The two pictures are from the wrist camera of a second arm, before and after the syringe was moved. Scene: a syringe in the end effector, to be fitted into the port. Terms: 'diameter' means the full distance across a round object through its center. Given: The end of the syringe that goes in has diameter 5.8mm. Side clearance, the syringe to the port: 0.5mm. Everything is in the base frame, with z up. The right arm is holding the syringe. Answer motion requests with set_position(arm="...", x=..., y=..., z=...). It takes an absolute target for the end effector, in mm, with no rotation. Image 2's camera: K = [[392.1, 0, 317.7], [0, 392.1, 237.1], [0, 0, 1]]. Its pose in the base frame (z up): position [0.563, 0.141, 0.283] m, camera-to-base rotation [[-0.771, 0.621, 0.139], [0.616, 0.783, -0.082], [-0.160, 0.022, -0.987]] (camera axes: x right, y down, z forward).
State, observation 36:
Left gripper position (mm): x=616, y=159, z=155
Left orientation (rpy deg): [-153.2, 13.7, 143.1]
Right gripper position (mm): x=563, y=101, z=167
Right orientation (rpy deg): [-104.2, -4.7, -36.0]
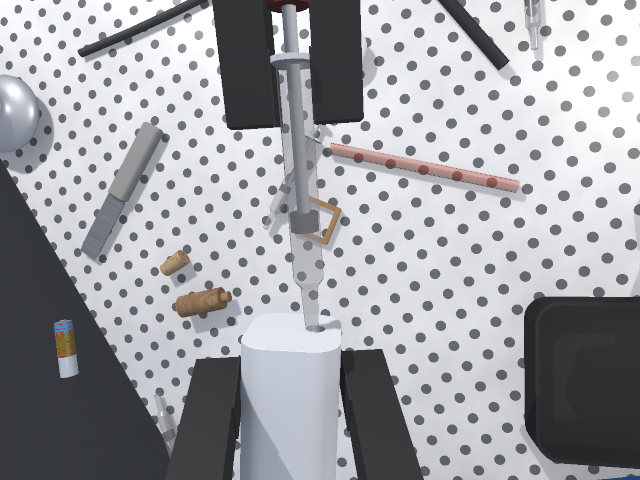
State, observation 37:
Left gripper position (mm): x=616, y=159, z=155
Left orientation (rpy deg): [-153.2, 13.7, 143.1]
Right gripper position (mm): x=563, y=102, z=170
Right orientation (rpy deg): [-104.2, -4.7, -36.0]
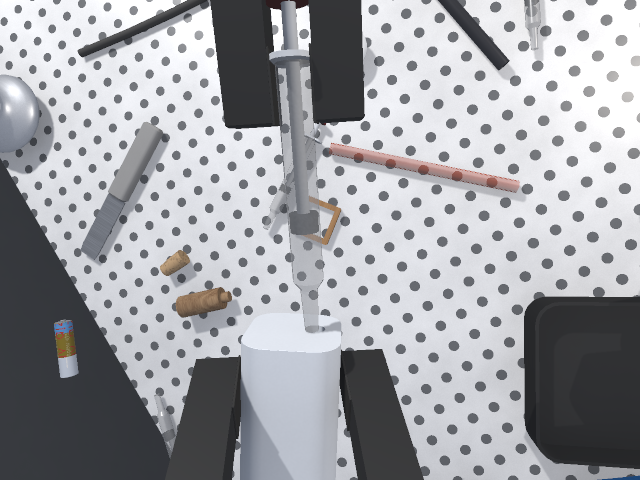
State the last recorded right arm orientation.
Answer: [-104.2, -4.7, -36.0]
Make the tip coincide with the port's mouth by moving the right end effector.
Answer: set_position(arm="right", x=563, y=103, z=168)
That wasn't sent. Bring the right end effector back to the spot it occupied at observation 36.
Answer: set_position(arm="right", x=563, y=101, z=167)
